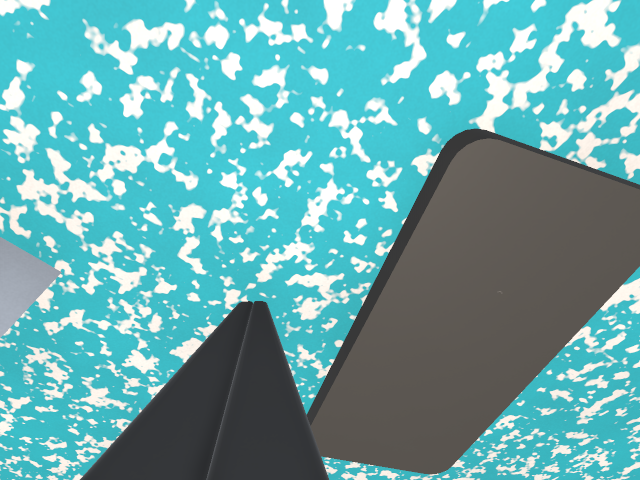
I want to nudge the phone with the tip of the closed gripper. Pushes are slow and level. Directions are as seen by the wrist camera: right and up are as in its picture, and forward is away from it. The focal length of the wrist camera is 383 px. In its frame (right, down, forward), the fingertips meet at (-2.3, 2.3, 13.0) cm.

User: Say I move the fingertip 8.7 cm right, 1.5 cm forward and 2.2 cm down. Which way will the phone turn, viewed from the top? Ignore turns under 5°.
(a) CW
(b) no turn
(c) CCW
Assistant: b
